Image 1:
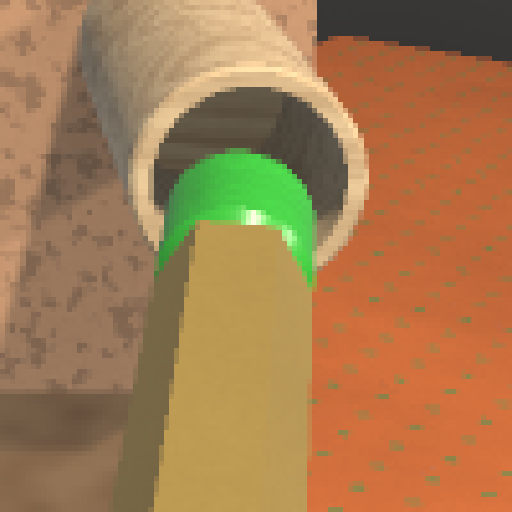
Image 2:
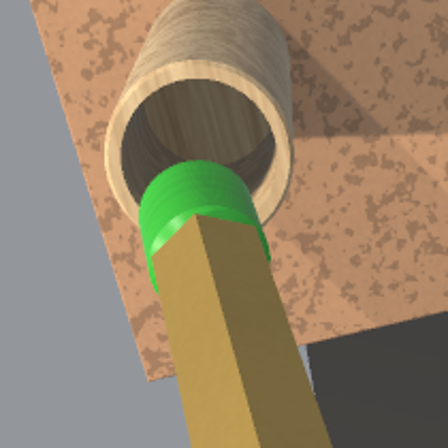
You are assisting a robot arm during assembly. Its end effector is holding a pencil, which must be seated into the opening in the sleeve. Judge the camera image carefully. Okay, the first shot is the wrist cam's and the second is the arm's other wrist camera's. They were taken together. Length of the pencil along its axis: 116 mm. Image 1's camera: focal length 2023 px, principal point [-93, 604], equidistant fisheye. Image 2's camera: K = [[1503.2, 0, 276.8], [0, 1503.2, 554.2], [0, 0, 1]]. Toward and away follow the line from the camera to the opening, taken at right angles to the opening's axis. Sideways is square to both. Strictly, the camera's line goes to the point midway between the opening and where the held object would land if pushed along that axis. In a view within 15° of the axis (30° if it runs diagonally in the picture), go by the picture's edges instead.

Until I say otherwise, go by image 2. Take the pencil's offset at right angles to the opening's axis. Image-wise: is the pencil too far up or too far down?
Too far down
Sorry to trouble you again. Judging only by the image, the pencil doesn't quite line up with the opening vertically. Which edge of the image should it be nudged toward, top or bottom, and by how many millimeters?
Top, 2.3 mm
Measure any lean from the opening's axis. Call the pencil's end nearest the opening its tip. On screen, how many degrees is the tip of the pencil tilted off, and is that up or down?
8.7°, up
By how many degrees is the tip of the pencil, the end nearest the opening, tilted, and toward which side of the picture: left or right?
9.1° to the left
